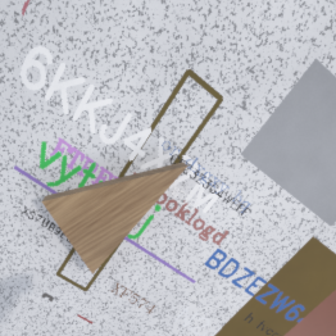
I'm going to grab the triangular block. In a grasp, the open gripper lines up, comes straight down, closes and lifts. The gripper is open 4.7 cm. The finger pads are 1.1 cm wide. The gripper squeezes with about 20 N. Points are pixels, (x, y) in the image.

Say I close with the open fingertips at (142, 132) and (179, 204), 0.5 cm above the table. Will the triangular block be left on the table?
No
